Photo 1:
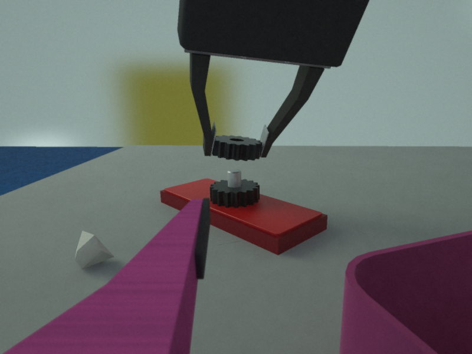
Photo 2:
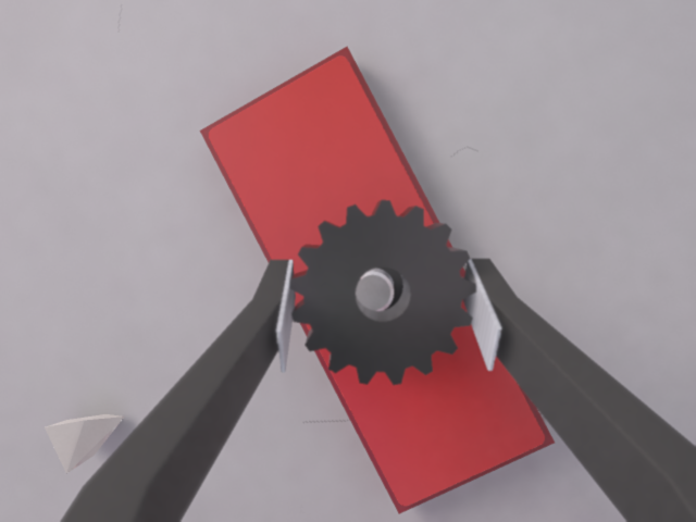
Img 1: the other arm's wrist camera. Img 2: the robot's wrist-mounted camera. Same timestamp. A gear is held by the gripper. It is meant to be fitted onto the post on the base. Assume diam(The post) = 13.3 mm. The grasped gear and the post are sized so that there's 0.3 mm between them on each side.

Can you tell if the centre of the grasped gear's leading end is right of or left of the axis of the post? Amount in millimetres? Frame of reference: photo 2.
2.4 mm right

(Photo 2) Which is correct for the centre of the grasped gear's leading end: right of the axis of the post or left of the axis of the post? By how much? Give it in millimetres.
2.4 mm right

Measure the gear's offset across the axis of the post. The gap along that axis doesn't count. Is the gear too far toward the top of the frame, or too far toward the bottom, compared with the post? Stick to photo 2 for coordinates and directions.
Too far toward the top

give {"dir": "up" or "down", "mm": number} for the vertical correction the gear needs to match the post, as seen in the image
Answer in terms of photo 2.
{"dir": "down", "mm": 3.2}

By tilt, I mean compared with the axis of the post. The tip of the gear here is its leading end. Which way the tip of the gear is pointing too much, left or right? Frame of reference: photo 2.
It points too much to the left.

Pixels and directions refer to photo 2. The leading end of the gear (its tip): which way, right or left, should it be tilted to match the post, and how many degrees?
Right, 6°
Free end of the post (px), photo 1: [234, 170]
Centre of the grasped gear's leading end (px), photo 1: [235, 154]
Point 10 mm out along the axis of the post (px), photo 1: [234, 160]
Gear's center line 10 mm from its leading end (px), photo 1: [236, 144]
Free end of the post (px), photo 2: [372, 292]
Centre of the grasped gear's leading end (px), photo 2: [378, 286]
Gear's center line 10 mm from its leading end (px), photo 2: [381, 291]
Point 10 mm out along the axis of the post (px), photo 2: [371, 296]
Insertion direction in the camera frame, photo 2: [0.09, -0.04, 1.00]
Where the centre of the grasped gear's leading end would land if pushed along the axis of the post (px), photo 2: [380, 282]
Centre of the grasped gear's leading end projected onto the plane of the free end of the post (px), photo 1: [235, 169]

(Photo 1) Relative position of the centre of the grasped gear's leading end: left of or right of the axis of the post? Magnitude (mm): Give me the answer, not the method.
1.5 mm right

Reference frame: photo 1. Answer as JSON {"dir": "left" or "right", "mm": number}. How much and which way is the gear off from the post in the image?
{"dir": "right", "mm": 1.5}
